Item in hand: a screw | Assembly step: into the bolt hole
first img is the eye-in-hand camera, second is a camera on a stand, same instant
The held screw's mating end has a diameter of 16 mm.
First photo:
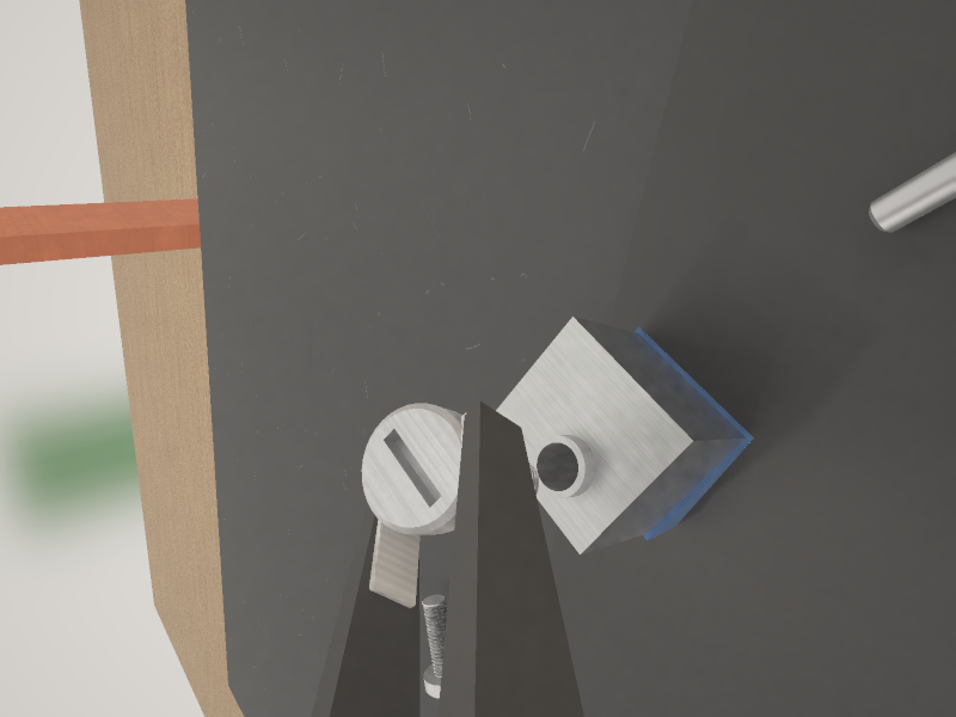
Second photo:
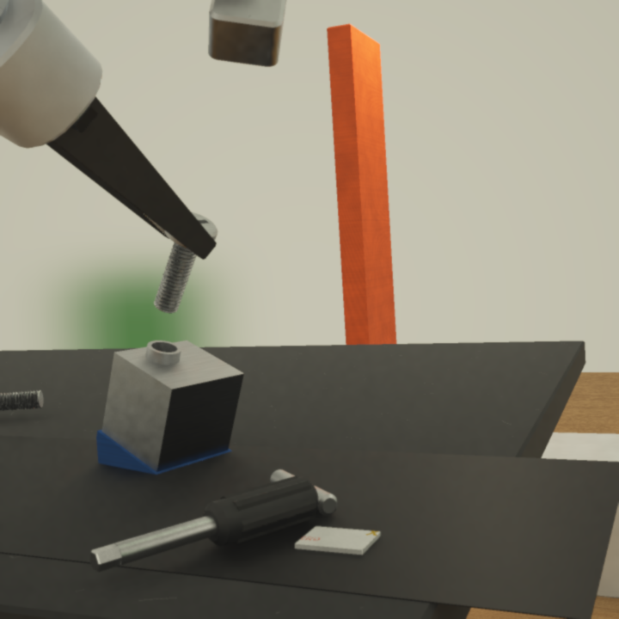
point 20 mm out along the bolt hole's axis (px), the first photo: [524, 469]
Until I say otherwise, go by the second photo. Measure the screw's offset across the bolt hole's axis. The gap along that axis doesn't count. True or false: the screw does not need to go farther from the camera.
False
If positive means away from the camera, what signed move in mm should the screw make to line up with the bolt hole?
+2.0 mm
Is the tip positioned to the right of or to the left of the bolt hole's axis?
left
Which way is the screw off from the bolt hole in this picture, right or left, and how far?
Left, 3.6 mm
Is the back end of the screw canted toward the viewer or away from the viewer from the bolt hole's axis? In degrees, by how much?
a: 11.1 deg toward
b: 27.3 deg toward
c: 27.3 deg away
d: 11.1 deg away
a
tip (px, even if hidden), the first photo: [516, 483]
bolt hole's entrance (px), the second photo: [164, 347]
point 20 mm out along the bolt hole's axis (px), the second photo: [169, 318]
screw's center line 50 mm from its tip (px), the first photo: [435, 470]
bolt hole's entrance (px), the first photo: [557, 466]
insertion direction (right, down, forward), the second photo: [-0.21, 0.93, 0.30]
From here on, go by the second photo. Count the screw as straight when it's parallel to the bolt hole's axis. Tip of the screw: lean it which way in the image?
Right
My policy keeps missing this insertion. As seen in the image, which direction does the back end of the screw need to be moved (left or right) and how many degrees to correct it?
Left, 7.5 degrees
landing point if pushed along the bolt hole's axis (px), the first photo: [562, 477]
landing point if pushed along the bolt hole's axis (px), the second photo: [158, 347]
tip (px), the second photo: [165, 306]
